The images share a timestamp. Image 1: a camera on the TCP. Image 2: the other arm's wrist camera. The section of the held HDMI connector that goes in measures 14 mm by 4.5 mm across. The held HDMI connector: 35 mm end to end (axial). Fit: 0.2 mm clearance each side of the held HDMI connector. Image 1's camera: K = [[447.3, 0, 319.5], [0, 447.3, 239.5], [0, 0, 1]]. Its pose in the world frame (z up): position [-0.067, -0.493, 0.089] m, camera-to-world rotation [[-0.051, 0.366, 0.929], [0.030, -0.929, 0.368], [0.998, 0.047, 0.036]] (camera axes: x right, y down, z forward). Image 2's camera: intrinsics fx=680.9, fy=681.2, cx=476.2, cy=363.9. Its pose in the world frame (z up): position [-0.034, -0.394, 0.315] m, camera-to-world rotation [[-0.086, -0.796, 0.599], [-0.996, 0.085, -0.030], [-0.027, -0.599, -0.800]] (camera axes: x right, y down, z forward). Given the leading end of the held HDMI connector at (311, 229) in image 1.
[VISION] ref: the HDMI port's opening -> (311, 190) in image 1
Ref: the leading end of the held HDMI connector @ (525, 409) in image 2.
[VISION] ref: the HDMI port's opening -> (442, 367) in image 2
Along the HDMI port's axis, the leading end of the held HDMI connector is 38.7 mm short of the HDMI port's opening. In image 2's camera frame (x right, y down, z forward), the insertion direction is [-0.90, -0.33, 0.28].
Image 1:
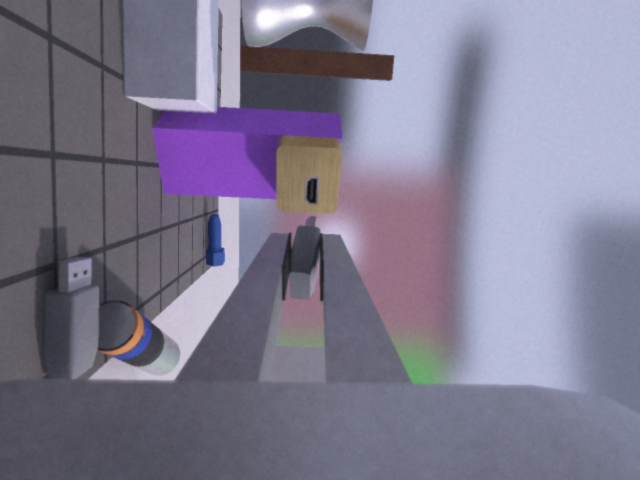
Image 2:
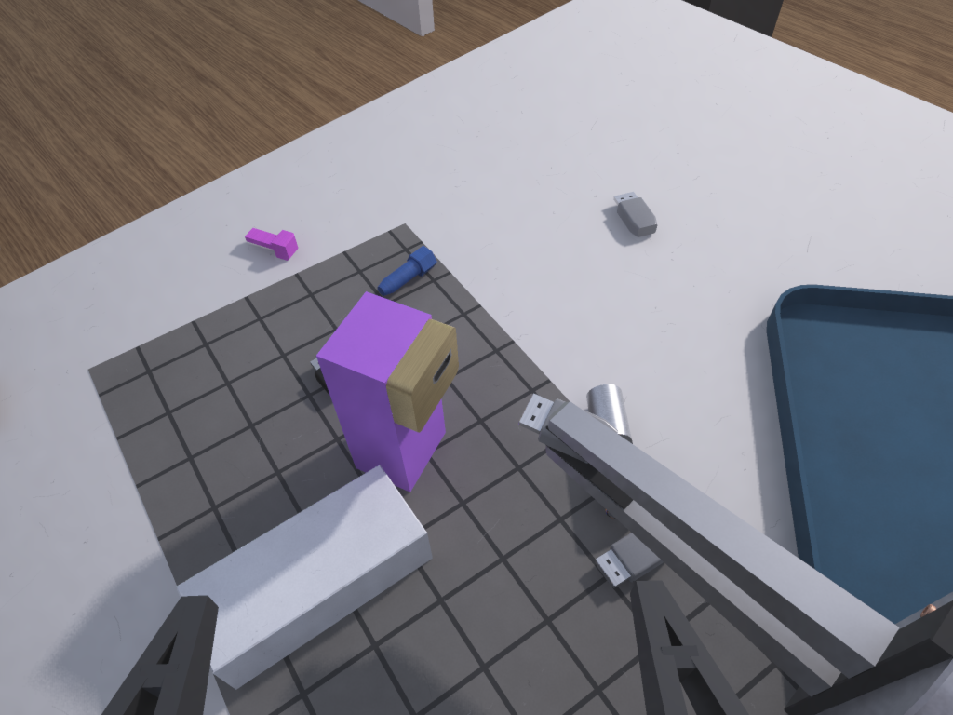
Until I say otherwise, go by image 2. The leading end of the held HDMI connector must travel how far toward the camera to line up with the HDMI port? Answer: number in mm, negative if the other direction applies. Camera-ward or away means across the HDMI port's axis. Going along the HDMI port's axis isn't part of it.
-2.5
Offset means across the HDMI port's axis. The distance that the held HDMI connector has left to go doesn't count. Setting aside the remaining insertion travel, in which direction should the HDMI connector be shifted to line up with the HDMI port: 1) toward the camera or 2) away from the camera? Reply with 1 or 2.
2
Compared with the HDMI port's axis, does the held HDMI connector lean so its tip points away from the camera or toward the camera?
toward
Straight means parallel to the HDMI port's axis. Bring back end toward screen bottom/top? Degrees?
Toward screen top, 2.9°
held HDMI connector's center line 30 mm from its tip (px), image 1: (301, 276)
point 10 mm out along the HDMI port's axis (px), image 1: (311, 201)
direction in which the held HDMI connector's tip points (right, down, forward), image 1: [0.10, -0.61, 0.79]
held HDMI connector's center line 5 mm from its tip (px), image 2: (537, 415)
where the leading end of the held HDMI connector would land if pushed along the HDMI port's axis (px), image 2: (437, 376)
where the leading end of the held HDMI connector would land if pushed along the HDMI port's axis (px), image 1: (312, 182)
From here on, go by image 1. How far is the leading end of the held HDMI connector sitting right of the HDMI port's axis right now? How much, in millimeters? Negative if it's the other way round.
0.2
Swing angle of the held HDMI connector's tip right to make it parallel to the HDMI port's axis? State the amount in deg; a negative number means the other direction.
-6.0
